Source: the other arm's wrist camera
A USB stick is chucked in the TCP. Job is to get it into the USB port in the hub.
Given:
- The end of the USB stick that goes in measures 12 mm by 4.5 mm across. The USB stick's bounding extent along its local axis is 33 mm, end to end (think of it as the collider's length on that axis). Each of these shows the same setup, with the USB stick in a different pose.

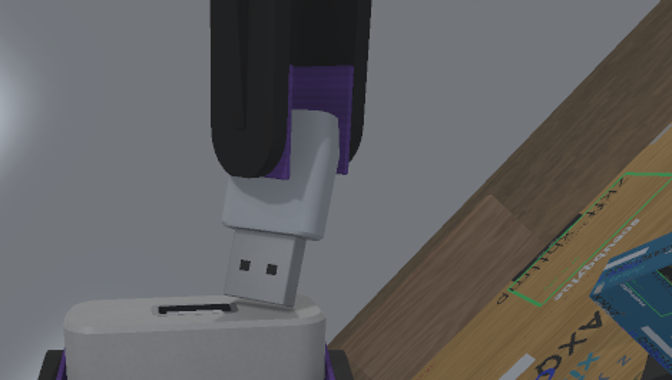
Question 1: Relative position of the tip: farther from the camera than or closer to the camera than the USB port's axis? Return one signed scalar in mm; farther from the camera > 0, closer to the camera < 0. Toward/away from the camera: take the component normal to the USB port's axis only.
1.0

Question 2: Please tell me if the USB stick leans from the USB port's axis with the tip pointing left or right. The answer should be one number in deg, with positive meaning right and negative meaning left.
-11
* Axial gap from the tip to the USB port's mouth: 1.0 mm

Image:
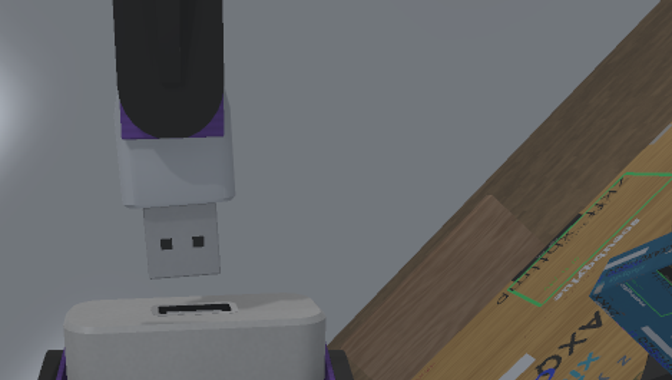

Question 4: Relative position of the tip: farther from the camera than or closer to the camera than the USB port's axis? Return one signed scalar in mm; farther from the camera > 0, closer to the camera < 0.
-2.2

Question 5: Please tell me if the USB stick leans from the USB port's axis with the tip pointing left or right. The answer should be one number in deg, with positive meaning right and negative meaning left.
3
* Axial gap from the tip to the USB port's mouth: 6.7 mm

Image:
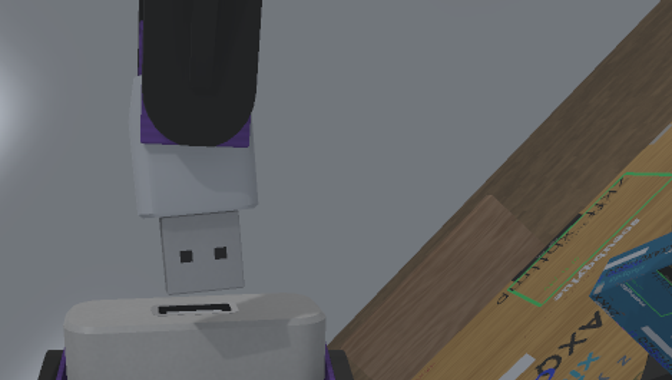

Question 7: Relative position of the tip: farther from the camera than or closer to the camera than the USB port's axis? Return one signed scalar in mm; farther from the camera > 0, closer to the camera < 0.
-12.6

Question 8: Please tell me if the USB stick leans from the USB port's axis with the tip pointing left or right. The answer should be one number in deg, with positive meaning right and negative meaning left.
4
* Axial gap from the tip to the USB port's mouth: 6.4 mm

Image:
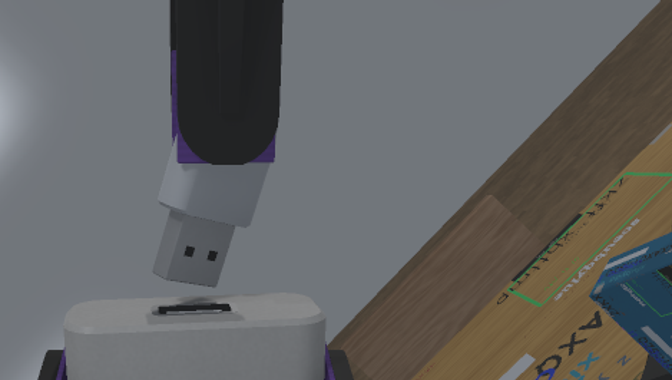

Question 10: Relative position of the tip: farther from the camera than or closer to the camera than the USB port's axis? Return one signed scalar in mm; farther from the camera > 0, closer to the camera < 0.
5.9

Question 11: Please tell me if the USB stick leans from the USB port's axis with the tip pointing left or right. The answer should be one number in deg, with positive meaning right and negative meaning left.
-18
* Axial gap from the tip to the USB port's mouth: 3.8 mm

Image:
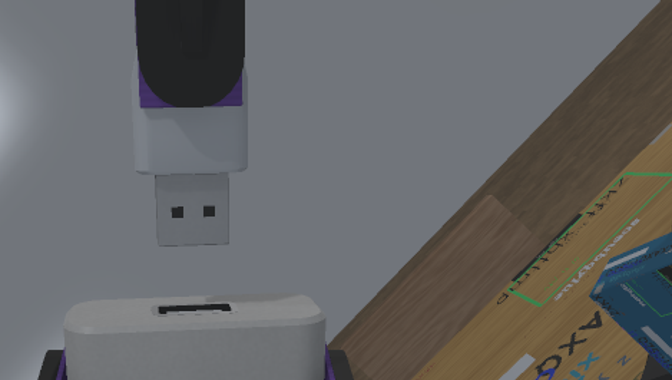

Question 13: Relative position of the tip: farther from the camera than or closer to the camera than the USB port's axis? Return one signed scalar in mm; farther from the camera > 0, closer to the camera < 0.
0.0

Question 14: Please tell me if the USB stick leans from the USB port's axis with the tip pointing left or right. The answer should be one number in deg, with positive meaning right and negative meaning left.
0
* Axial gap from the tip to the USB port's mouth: 11.5 mm

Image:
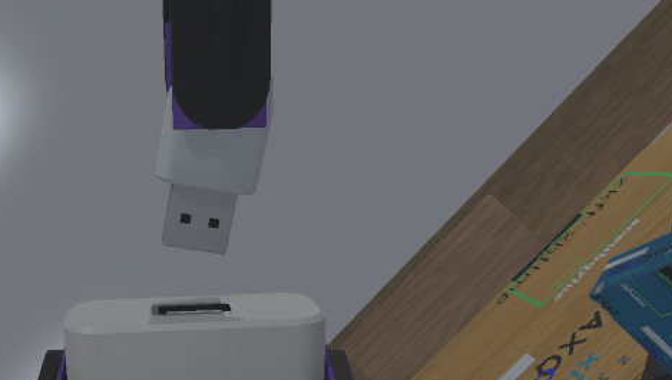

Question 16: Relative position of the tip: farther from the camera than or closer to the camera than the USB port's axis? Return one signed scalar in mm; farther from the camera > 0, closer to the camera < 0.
14.4

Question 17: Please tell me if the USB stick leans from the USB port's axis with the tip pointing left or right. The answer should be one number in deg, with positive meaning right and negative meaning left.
-12
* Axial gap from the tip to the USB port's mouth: 8.2 mm
